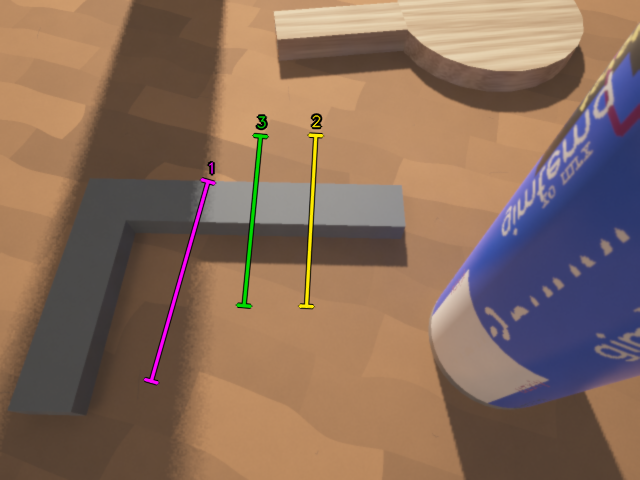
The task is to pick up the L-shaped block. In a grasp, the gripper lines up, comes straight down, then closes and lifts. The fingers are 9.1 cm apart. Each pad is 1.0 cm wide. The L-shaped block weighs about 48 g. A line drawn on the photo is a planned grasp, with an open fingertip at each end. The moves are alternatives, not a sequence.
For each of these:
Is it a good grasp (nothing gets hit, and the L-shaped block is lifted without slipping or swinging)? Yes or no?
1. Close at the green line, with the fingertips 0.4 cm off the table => Yes
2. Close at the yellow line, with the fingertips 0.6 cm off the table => Yes
